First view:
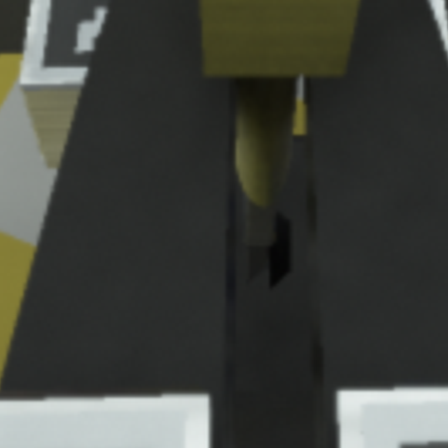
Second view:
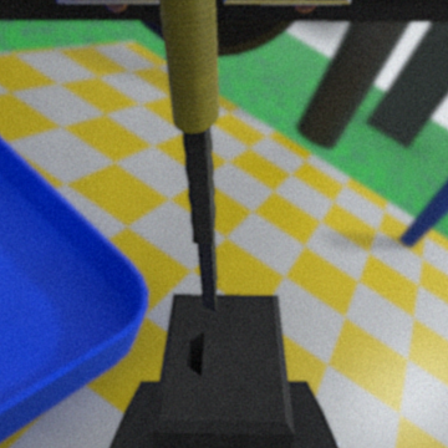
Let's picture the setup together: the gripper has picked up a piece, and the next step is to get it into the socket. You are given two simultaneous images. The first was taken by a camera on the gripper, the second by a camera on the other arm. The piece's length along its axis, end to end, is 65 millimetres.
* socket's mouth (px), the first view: (280, 245)
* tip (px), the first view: (256, 242)
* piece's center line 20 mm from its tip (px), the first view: (261, 153)
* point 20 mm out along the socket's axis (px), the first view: (279, 153)
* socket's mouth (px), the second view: (195, 352)
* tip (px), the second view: (210, 295)
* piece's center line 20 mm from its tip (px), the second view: (199, 153)
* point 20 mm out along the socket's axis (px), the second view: (186, 243)
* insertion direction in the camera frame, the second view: [0.00, 0.73, 0.68]
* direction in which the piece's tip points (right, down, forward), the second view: [0.03, 0.77, 0.64]
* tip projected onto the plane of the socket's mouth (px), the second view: (211, 336)
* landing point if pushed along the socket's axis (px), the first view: (257, 279)

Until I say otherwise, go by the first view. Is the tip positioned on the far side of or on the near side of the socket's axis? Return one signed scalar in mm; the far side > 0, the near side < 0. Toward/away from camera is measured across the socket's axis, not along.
-3.1

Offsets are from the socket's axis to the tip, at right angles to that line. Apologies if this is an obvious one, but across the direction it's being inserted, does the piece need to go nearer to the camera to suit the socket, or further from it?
further

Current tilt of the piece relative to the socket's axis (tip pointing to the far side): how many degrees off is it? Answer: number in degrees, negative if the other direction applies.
3

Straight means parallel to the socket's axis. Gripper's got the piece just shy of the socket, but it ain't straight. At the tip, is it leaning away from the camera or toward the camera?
Away

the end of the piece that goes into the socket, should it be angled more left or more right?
right

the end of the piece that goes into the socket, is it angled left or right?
left

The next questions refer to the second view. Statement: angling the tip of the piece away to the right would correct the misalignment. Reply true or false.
false

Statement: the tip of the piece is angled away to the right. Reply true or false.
true
